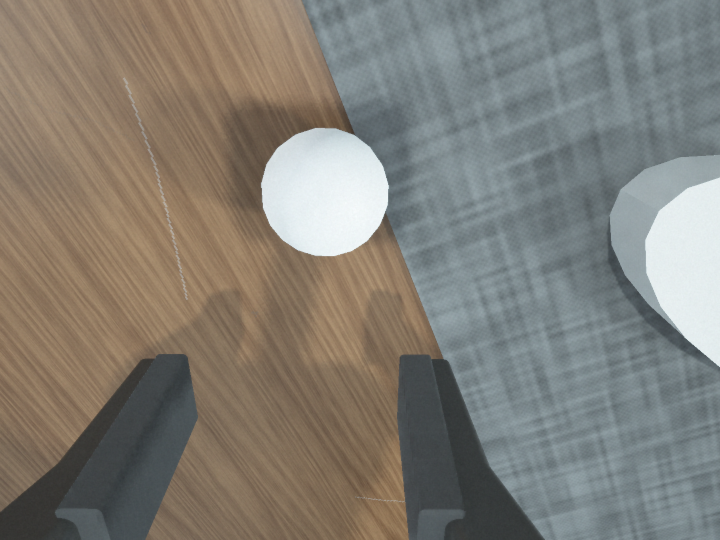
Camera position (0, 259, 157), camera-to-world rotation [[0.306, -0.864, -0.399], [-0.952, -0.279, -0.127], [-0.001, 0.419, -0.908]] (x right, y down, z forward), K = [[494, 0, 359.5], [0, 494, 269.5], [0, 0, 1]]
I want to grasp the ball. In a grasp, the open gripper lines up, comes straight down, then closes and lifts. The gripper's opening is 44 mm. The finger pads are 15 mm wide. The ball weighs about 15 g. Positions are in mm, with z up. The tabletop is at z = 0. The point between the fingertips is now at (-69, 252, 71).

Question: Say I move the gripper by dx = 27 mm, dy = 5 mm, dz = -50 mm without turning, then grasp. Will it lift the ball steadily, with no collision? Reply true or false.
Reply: true

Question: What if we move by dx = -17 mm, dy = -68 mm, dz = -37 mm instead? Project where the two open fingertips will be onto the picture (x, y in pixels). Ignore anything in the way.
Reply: (435, 406) and (575, 407)

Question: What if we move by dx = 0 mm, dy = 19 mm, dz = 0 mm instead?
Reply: (102, 364) and (311, 364)

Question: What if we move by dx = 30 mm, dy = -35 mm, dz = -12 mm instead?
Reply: (389, 286) and (587, 287)

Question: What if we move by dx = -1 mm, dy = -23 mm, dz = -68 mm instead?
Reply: (318, 280) and (445, 281)
